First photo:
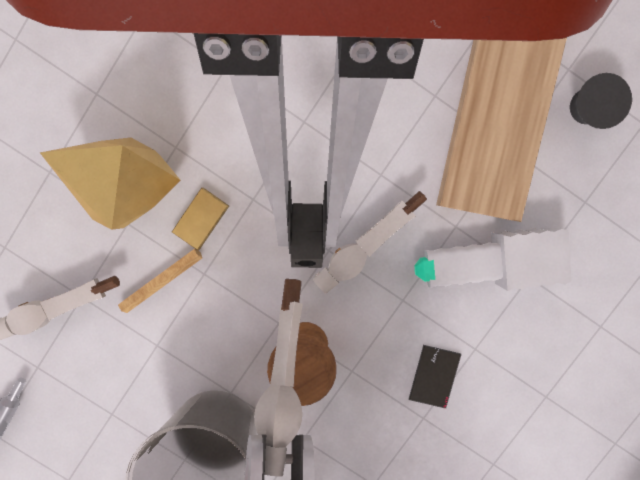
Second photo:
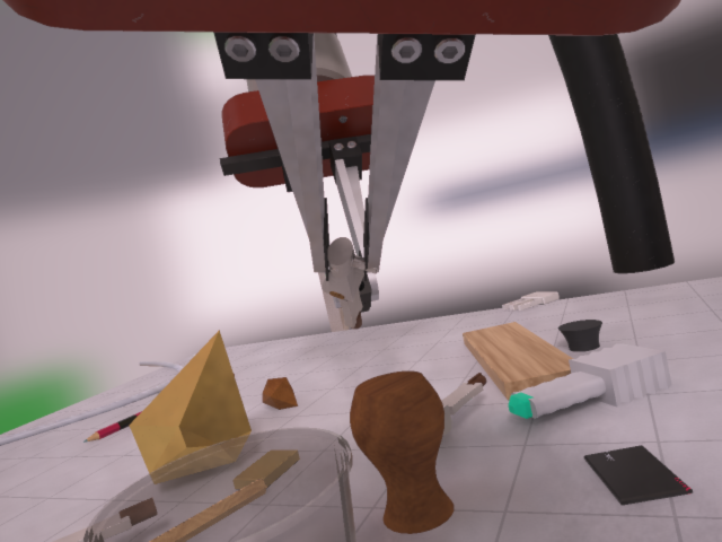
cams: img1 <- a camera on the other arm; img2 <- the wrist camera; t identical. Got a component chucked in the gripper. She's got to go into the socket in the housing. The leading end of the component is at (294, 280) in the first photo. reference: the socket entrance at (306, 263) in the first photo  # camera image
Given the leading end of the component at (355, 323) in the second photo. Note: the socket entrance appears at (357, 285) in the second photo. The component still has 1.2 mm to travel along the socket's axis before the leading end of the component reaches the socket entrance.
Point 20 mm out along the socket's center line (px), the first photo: (306, 313)
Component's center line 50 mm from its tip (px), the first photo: (279, 403)
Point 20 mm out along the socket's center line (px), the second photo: (358, 266)
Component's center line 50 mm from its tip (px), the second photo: (346, 280)
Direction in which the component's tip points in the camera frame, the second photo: [0.06, 0.41, 0.91]
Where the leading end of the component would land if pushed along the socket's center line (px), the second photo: (355, 323)
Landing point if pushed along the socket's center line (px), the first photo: (294, 278)

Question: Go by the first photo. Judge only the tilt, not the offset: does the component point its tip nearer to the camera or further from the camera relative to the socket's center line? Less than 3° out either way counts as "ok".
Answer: ok

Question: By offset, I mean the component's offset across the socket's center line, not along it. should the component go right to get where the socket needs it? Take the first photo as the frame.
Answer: yes

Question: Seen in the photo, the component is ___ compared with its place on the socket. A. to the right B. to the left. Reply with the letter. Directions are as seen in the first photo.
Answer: B

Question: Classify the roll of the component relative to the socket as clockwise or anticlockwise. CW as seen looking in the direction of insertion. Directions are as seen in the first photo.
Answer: Clockwise

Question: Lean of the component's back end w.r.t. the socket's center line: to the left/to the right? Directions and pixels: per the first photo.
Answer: Left

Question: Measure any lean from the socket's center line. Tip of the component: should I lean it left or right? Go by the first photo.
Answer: Left.

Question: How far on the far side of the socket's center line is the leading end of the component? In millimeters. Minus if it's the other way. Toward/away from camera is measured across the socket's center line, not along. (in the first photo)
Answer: 19.6

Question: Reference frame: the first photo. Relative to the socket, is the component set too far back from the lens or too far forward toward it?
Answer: Too far back from the lens, 19.6 mm.

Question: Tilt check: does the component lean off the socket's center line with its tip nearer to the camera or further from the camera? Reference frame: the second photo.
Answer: Further

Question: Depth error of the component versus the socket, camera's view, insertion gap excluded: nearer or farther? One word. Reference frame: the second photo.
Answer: nearer

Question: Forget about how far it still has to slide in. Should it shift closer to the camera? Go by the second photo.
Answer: No
